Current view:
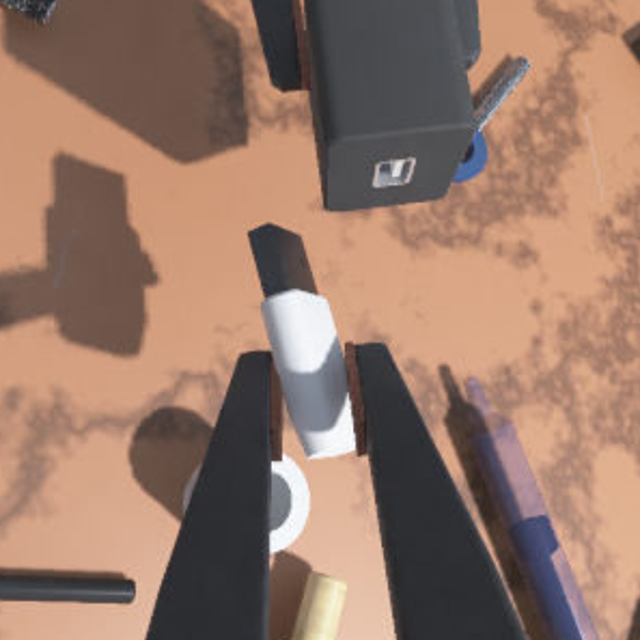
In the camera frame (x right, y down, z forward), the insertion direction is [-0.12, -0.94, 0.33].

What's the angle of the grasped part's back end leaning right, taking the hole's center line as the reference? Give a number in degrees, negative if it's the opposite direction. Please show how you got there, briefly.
Tip at x=274, y=233
30 mm back along its center line: x=324, y=411
If it were straight, that would be at x=295, y=419
The difference has a component of 30.8 px right
At about 6.43 px/mm, that's 30.8 / 6.43 = 4.8 mm
Its back end leans asin(4.8 / 30) = 9° that way, so its tip points left
Answer: 9

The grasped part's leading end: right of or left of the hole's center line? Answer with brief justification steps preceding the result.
Tip at x=274, y=233, hole at x=393, y=173
Gap along the axis ≈ 5.9 mm
Pushed straight in, it lands at x=270, y=199
Its miss has a component of 125.2 px left
Scale that way ≈ 6.01 px/mm
Offset = 125.2 / 6.01 = 20.8 mm
Answer: left

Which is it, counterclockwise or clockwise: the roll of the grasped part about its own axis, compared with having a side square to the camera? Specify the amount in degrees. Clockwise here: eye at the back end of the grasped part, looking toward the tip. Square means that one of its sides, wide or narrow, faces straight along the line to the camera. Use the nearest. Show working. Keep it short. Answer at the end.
Across its tip, its midline runs from x=263, y=238 to x=286, y=228
Square to the camera, that would run from x=261, y=236 to x=287, y=229
So it's rolled about 23° counterclockwise
Answer: counterclockwise, 23°

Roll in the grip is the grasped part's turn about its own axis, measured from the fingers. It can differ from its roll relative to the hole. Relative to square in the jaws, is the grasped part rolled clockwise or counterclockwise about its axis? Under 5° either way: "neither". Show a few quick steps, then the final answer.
Across its tip, its midline runs from x=263, y=238 to x=286, y=228
Square in the fingers, that would run from x=261, y=236 to x=287, y=229
So it's rolled about 25° counterclockwise
Answer: counterclockwise

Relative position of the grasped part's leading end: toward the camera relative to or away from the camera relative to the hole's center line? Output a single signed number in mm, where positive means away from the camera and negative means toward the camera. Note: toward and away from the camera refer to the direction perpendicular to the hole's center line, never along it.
5.9

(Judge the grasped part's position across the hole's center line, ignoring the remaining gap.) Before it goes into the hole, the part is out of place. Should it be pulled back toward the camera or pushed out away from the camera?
Pulled back

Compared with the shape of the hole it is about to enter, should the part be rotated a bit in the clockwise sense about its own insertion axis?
Yes

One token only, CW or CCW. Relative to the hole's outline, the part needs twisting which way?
CW

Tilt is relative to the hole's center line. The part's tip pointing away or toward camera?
away

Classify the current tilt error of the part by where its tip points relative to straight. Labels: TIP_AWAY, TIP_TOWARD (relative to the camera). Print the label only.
TIP_AWAY

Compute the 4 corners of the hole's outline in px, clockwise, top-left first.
x=380, y=163, x=412, y=159, x=405, y=182, x=376, y=185

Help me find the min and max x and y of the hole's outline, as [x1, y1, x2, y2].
[376, 159, 412, 185]

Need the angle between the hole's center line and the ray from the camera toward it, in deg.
74°

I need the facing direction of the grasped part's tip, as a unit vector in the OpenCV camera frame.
[-0.27, -0.87, 0.40]
